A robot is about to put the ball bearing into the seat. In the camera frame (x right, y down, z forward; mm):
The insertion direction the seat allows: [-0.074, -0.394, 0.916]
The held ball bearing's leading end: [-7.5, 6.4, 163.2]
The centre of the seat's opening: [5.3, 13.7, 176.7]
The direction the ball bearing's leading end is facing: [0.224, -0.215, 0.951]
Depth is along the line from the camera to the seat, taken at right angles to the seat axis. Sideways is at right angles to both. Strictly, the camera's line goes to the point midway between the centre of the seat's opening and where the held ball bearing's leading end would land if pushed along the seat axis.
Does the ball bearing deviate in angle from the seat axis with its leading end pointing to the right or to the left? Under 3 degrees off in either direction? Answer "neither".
right
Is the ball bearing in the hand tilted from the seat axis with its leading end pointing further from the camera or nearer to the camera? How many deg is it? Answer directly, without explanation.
further, 13 degrees
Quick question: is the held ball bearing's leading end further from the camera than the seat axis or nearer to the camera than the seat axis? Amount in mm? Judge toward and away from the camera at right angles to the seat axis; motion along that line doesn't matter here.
nearer, 13.7 mm
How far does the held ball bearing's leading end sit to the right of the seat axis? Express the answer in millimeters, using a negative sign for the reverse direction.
-11.7
